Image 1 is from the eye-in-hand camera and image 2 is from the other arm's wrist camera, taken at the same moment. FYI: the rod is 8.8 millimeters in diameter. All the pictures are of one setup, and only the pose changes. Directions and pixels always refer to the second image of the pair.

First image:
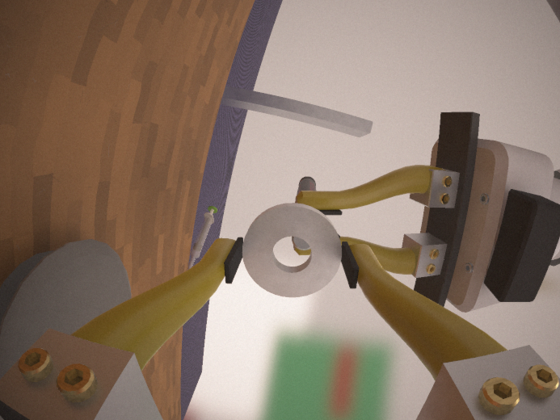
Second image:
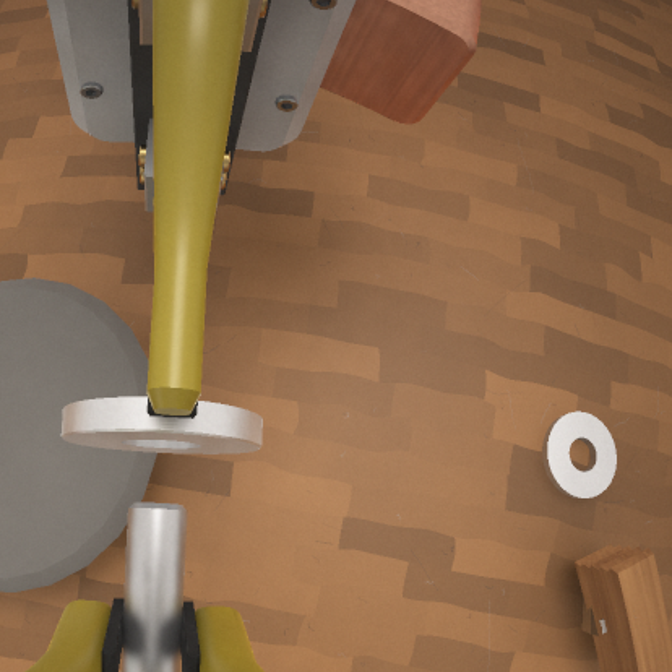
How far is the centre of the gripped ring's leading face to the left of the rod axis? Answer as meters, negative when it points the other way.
0.0000
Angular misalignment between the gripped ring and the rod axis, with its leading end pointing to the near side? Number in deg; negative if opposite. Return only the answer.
-3
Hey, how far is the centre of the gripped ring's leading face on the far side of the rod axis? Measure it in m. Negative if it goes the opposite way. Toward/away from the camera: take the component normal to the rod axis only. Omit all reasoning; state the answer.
0.0036
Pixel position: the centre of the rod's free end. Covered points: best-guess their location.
(158, 503)

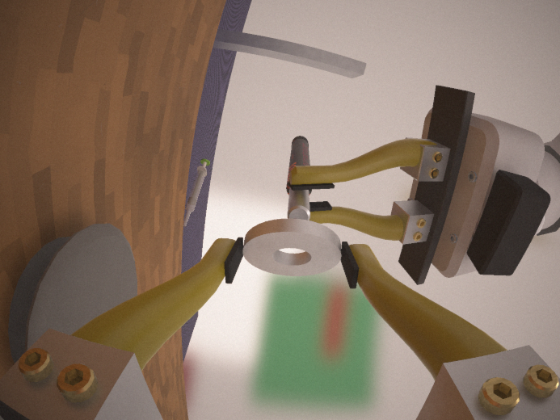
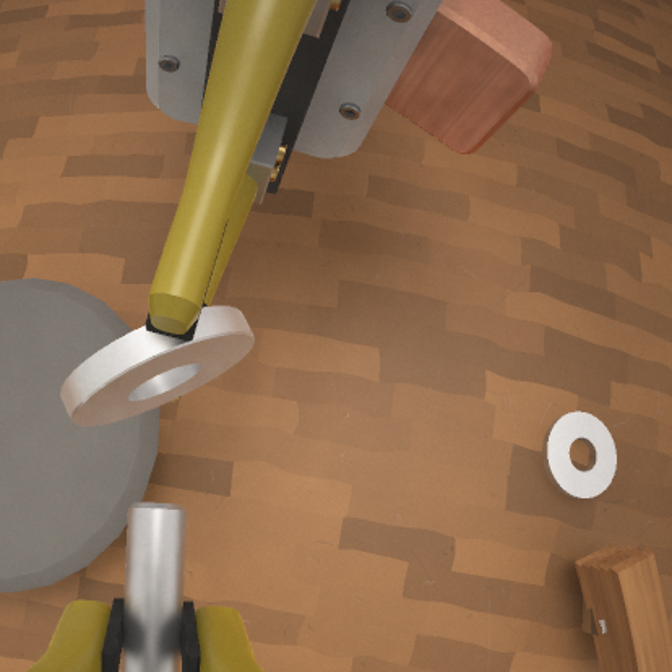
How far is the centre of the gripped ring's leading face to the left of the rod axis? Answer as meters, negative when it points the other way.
0.0000
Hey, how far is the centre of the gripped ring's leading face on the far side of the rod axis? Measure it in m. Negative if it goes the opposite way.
0.0019
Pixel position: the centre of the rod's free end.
(158, 503)

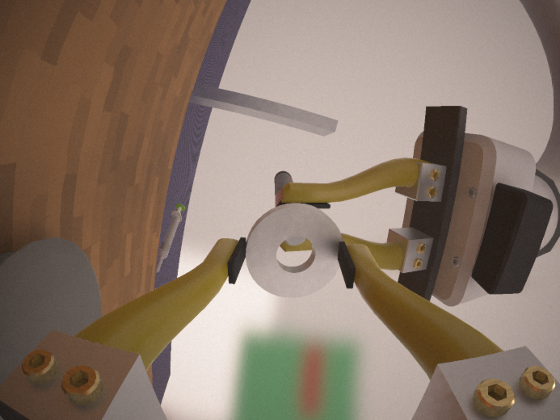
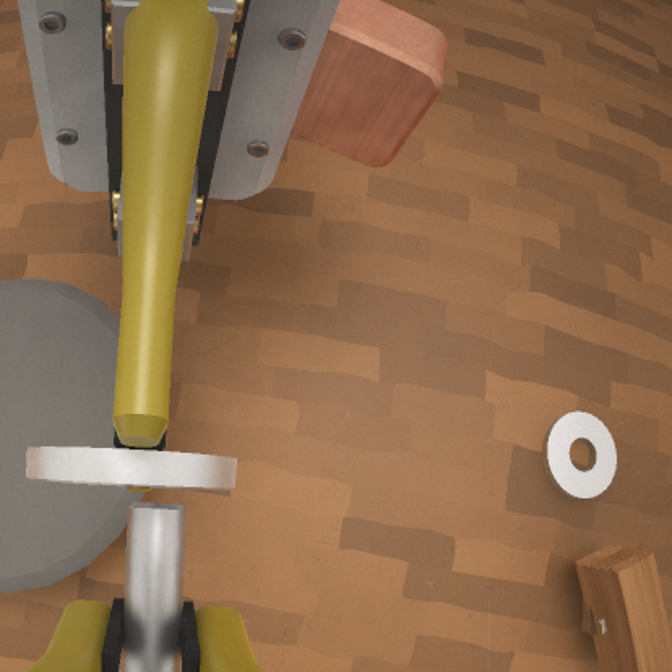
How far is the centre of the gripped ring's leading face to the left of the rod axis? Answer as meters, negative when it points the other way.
0.0043
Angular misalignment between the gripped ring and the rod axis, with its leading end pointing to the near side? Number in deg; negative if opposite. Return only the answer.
-6
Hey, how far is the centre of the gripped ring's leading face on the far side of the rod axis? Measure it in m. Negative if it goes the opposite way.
0.0003
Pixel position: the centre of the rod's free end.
(158, 503)
